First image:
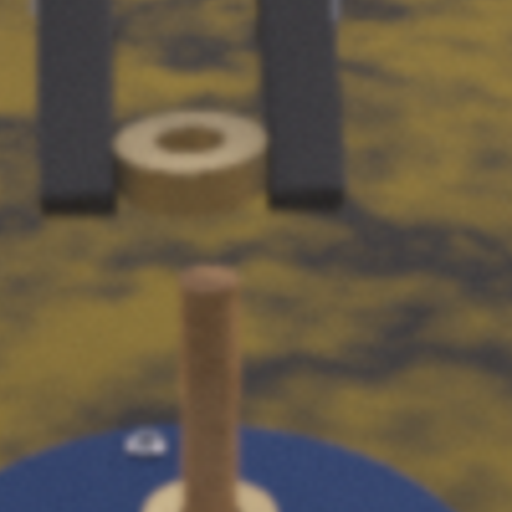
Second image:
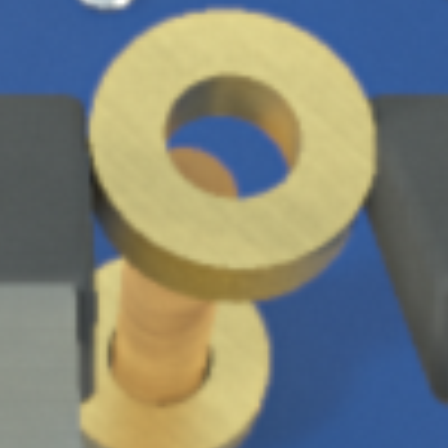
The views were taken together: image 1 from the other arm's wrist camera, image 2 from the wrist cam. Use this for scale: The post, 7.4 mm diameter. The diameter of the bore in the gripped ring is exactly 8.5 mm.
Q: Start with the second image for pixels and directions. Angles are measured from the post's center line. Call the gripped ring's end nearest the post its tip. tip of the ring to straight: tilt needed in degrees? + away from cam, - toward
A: +4°
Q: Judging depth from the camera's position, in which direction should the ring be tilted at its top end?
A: Toward the camera's position
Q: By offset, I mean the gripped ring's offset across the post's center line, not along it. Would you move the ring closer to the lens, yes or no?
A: No
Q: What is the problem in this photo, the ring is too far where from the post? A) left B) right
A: B
